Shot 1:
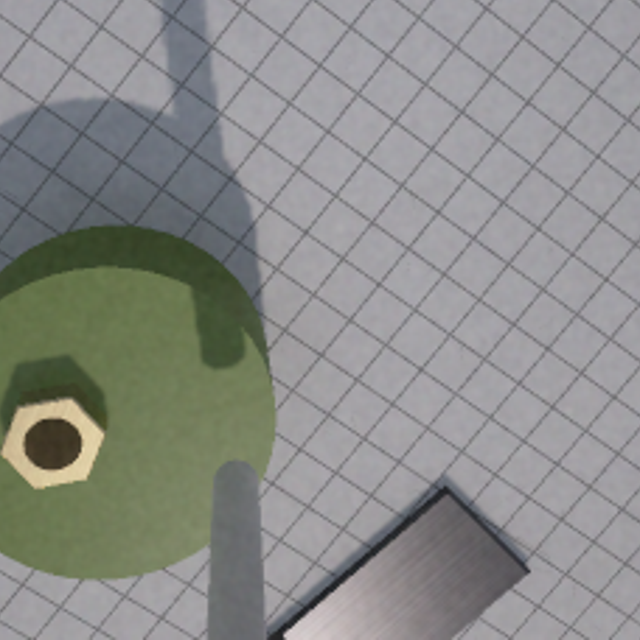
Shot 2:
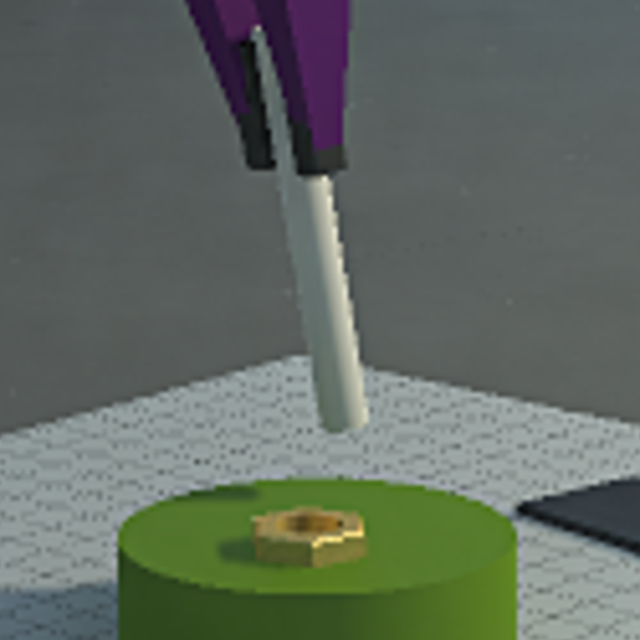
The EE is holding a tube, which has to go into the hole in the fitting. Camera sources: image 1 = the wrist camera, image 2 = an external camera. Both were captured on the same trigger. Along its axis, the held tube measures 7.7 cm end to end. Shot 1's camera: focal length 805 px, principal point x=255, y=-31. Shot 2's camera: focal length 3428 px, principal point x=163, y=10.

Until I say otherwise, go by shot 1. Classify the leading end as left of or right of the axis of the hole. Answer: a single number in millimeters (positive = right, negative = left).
37.2

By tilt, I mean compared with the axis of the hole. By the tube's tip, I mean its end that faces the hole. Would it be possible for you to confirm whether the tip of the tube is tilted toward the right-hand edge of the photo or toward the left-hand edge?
It is tilted toward the right-hand edge.

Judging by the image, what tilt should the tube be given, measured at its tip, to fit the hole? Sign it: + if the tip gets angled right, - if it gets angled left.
-3°

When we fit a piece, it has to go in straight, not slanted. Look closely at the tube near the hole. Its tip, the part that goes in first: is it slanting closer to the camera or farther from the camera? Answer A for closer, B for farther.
B

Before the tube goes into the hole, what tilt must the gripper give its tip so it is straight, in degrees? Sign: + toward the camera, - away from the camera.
+8°

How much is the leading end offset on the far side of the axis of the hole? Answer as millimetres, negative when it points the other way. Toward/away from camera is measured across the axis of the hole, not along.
0.4
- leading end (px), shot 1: x=236, y=483
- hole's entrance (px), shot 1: x=52, y=444
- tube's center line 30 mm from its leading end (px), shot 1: x=236, y=600
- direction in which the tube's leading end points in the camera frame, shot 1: [-0.03, 0.02, 1.00]
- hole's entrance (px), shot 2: x=309, y=524
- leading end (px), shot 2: x=345, y=424
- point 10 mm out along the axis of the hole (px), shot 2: x=308, y=468
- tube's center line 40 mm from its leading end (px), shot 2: x=310, y=218
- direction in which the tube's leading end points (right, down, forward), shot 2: [0.17, 0.97, 0.16]
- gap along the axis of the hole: 8.2 mm
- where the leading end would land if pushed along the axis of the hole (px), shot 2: x=345, y=467
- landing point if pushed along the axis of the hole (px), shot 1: x=234, y=453
